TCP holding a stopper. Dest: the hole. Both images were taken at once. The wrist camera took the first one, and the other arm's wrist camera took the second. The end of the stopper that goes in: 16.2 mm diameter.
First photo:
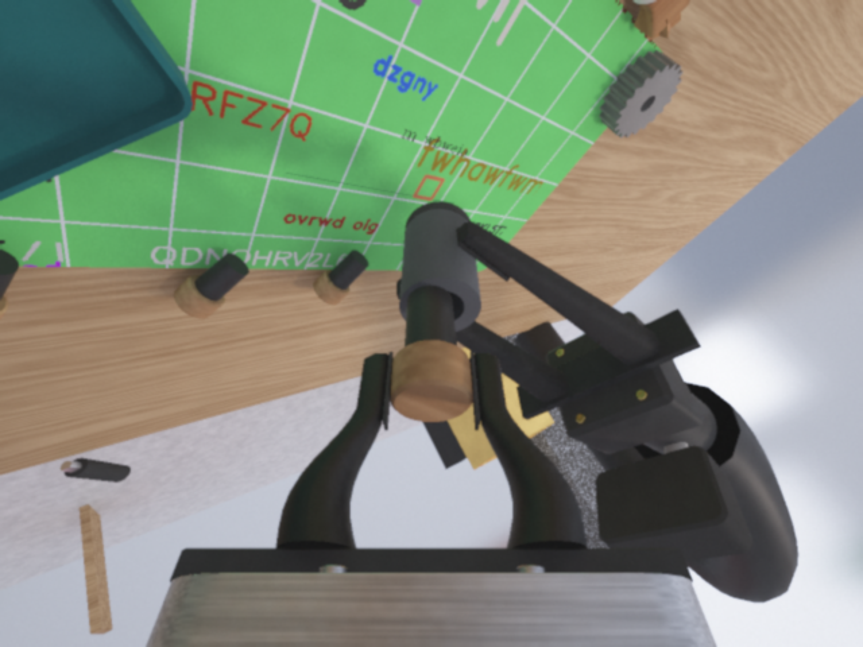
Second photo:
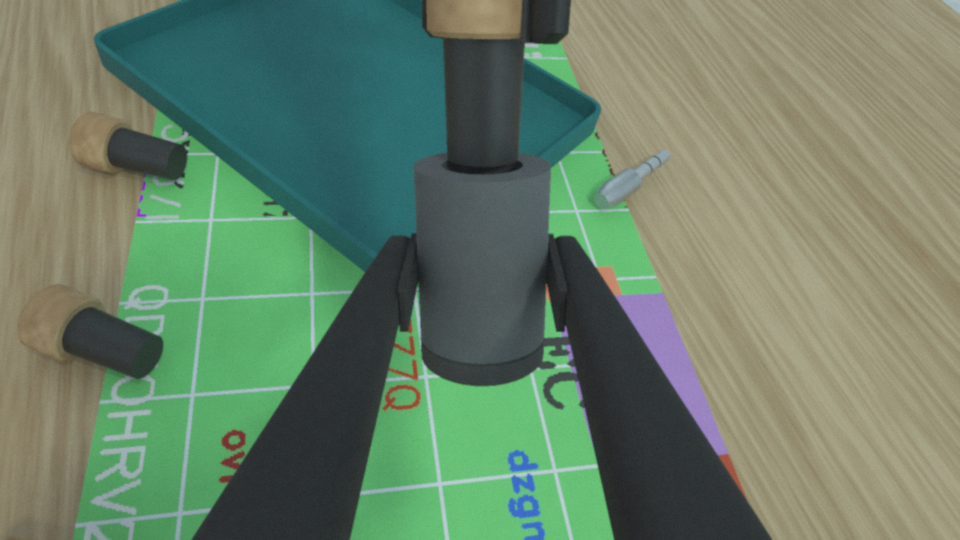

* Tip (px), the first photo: (429, 301)
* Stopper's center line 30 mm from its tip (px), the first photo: (431, 376)
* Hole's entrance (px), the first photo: (440, 308)
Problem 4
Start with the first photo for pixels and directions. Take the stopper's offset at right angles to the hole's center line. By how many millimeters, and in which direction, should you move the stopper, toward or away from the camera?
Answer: 3.5 mm away from the camera
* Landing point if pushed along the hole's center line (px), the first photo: (429, 301)
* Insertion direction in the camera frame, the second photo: [0.00, 0.92, 0.38]
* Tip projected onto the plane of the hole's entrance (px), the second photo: (482, 159)
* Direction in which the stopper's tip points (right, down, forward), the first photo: [-0.02, -0.76, 0.65]
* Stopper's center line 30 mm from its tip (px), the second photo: (484, 6)
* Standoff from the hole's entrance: 0.3 mm
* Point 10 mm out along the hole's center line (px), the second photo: (482, 115)
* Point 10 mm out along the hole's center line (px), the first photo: (440, 330)
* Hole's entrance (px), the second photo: (482, 164)
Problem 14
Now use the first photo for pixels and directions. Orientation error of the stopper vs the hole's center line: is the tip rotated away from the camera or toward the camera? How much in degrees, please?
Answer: 0°
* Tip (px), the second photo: (482, 157)
